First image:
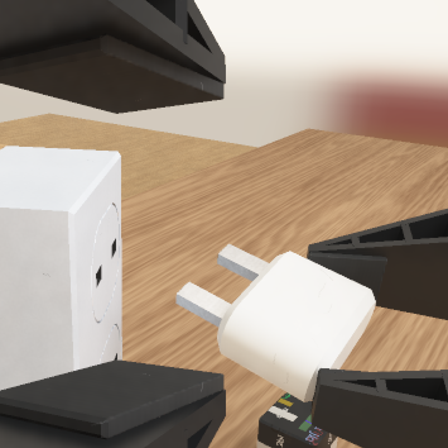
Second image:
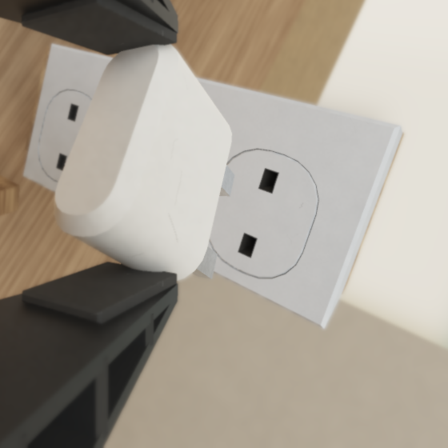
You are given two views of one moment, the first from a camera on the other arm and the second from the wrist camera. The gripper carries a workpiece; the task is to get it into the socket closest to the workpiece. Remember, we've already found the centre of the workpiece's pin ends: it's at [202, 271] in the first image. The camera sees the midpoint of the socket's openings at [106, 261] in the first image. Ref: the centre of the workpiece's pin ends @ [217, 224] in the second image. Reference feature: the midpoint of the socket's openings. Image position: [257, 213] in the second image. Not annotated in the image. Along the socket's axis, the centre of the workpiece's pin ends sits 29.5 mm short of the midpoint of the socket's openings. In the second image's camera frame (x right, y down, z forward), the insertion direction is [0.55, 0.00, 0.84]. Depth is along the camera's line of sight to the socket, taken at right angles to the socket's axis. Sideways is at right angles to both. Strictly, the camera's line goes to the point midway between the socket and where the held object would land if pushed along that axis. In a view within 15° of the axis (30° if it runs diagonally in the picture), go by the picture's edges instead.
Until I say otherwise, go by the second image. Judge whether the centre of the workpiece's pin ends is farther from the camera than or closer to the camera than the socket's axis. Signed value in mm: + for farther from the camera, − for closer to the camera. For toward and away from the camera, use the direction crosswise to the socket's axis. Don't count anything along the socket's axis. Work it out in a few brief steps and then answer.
The second image: tip at [217, 224], socket at [257, 213]
The first image: tip at [202, 271], socket at [106, 261]
Let g be the gap along the axis, d the offset away from the second image's camera, and s the offset downward in the second image
s ≈ -0.9 mm
In the second image it looks 10.4 mm out along the axis: 0.32 g + 0.95 d + 0.01 s = 10.4
In the first image it looks 29.1 mm out along the axis: 0.98 g + 0.18 d + 0.08 s = 29.1
Solving: g = 29.6 mm, d = 1.0 mm
Answer: 1.0
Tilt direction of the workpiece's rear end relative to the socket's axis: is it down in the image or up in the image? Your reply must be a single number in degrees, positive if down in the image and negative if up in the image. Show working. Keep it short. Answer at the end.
Tip at [217, 224]
30 mm back along its center line: [159, 169]
If it were straight, that would be at [157, 245]
The difference has a component of 71.4 px up in the image
At about 4.98 px/mm, that's 71.4 / 4.98 = 14.3 mm
Its rear end leans asin(14.3 / 30) = 28° that way, so its tip points down in the image
Answer: -28
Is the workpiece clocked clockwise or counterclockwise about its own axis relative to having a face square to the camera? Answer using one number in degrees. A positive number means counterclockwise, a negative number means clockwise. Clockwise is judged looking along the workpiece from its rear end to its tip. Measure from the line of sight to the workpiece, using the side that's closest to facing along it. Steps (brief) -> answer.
Across its tip, its midline runs from [205, 278] to [228, 175]
Square to the camera, that would run from [179, 264] to [255, 184]
So it's rolled about 35° counterclockwise
Answer: 35
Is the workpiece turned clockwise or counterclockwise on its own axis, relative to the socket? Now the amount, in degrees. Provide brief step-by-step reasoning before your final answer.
Across its tip, its midline runs from [205, 278] to [228, 175]
Matched to the socket, that would run from [190, 273] to [243, 178]
So it's rolled about 18° counterclockwise
Answer: counterclockwise, 18°
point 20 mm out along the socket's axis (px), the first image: [171, 265]
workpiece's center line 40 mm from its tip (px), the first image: [322, 334]
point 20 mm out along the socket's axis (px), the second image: [235, 221]
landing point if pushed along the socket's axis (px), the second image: [254, 211]
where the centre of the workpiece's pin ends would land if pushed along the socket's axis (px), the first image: [106, 265]
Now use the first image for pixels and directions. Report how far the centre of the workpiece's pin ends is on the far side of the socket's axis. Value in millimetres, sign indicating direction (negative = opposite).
0.5
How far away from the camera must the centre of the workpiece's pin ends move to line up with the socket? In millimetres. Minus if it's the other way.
-0.5
